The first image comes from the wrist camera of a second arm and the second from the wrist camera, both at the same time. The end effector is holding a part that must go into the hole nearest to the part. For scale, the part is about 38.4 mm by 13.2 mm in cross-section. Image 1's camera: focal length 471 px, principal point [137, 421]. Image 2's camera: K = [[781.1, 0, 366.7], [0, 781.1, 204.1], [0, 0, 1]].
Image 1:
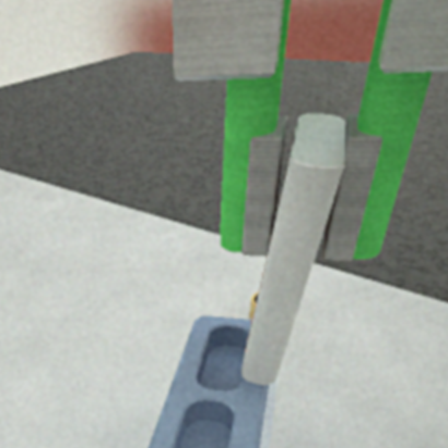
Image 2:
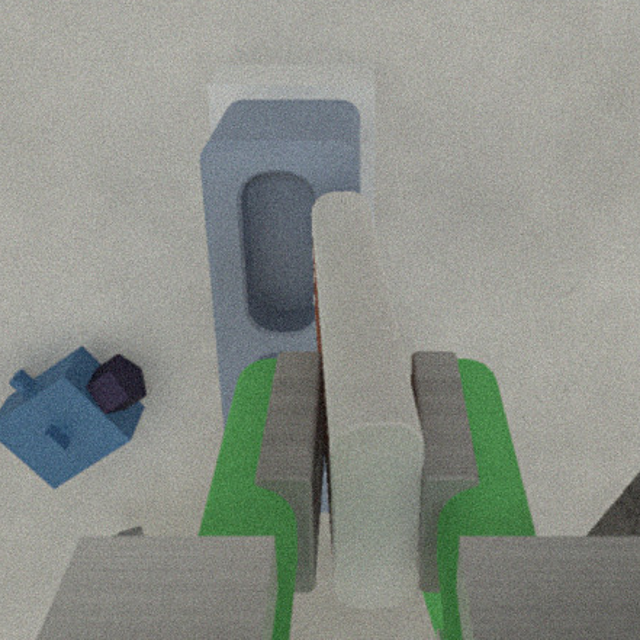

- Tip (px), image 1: [263, 350]
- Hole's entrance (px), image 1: [225, 354]
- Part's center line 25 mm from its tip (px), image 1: [278, 295]
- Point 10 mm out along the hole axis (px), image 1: [226, 333]
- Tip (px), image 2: [341, 265]
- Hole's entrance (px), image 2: [280, 257]
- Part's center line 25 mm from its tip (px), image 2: [350, 327]
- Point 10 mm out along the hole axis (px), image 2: [276, 277]
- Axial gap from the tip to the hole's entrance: 3.9 mm
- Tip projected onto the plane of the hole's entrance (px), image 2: [342, 257]
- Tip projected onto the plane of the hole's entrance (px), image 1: [262, 358]

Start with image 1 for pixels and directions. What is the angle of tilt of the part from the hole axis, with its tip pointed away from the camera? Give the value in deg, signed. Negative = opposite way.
4

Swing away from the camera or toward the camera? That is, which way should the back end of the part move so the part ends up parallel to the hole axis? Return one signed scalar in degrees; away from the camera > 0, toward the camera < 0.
4

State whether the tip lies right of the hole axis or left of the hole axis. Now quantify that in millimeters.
14.6 mm right

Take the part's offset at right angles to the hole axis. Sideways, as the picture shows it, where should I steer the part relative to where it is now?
Further left

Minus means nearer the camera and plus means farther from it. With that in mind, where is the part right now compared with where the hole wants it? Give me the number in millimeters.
-1.1 mm

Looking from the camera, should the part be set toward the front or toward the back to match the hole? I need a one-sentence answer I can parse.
It should be set toward the back.

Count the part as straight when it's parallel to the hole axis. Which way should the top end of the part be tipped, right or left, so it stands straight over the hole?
It should be tipped left.

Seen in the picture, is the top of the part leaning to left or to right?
right
